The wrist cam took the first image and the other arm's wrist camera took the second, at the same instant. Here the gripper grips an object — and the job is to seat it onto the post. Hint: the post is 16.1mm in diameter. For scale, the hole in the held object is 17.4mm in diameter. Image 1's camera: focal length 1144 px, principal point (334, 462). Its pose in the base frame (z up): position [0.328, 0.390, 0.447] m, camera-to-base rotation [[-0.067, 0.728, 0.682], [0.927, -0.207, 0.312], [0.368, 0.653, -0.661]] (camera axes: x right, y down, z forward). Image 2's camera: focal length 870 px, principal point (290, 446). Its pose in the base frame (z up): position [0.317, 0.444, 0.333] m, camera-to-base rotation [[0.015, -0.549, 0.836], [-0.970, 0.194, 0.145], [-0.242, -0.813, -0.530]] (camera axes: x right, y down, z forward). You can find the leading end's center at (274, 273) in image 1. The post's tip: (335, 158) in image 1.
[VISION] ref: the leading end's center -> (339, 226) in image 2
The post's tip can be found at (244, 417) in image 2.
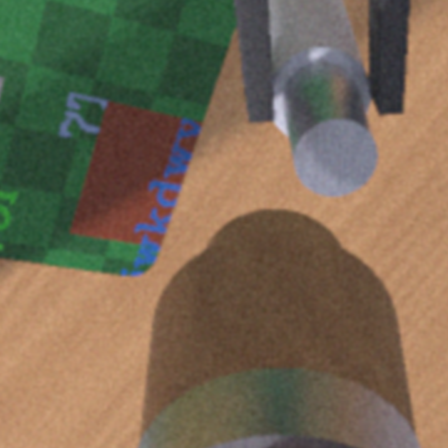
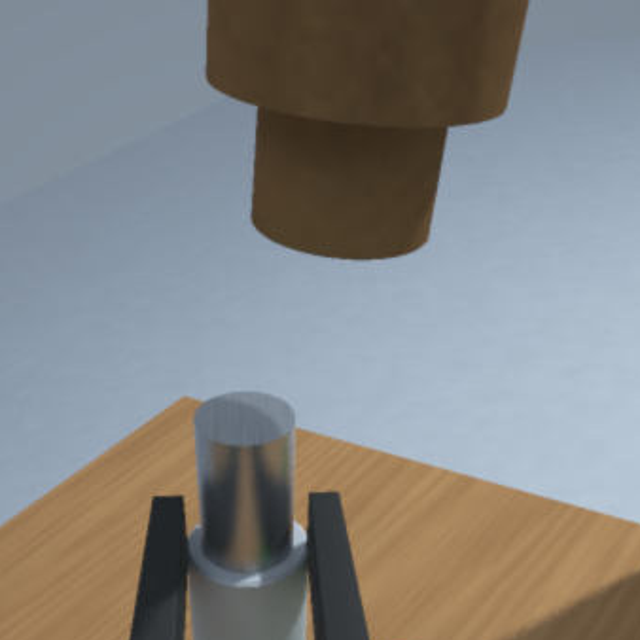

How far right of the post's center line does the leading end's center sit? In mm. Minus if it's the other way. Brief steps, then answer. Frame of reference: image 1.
Leading end at (274, 273), post at (335, 158)
Gap along the axis ≈ 28.9 mm
Pushed straight on, it lands at (261, 190)
Its miss has a component of 79.1 px left
Scale that way ≈ 5.24 px/mm
Offset = 79.1 / 5.24 = 15.1 mm
Answer: -15.1

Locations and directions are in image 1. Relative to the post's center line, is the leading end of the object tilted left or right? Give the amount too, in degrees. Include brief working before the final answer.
Leading end at (274, 273)
30 mm back along its center line: (277, 381)
If it were straight, that would be at (290, 381)
The difference has a component of 13.3 px left
At about 6.47 px/mm, that's 13.3 / 6.47 = 2.1 mm
Its rear end leans asin(2.1 / 30) = 4° that way, so its leading end points right
Answer: right, 4 degrees

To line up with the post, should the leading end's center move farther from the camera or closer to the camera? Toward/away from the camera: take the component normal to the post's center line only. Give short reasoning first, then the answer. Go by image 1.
Image 1: leading end at (274, 273), post at (335, 158)
Image 2: leading end at (339, 226), post at (244, 417)
Let g be the gap along the axis, d the offset away from image 1's camera, and s the offset to the right in image 1
s ≈ -15.1 mm
In image 1 it looks 15.9 mm out along the axis: 0.48 g + 0.88 d + 0.06 s = 15.9
In image 2 it looks 27.4 mm out along the axis: 0.85 g + 0.53 d - 0.08 s = 27.4
Solving: g = 28.7 mm, d = 3.5 mm
Answer: closer
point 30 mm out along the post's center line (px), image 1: (357, 243)
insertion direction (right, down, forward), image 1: [-0.12, -0.67, 0.73]
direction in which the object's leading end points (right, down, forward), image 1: [-0.05, -0.67, 0.74]
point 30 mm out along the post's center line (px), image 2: (240, 233)
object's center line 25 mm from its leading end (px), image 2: (361, 38)
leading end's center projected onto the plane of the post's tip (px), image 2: (332, 397)

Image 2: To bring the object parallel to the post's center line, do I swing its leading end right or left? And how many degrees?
right, 4 degrees

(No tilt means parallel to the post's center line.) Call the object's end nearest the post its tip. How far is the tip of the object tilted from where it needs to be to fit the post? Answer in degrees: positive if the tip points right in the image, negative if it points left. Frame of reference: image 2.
-4°
